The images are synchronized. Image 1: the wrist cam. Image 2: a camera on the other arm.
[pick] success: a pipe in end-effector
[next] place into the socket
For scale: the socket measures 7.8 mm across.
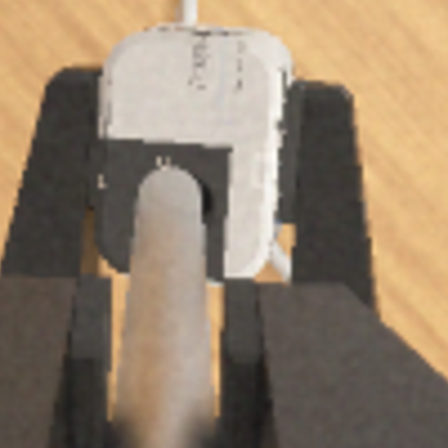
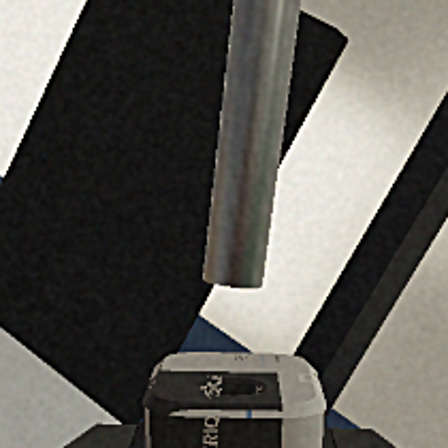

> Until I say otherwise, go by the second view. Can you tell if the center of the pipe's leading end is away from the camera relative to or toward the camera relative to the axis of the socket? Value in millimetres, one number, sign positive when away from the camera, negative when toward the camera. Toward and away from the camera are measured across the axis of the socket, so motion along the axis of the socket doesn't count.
2.3
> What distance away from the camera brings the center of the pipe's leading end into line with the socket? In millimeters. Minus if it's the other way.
-2.3
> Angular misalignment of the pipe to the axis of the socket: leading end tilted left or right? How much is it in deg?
6° left
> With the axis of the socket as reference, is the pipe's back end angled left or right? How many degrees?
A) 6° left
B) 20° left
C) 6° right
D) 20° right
C
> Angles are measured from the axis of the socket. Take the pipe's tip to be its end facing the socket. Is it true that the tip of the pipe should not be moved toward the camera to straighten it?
No
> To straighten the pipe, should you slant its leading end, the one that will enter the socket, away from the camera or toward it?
toward
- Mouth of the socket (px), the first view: [179, 207]
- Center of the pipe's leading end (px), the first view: [169, 199]
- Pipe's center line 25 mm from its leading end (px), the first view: [168, 235]
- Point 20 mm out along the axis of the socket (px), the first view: [160, 227]
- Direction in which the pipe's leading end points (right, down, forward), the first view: [0.00, -0.23, 0.97]
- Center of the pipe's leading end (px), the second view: [232, 282]
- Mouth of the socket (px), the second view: [231, 386]
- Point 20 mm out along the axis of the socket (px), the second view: [234, 212]
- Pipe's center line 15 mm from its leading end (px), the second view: [249, 148]
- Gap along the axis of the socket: 11.9 mm
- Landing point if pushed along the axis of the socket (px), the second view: [231, 381]
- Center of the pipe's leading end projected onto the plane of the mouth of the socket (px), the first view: [180, 187]
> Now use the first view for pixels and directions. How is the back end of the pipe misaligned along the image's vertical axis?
Tilted down
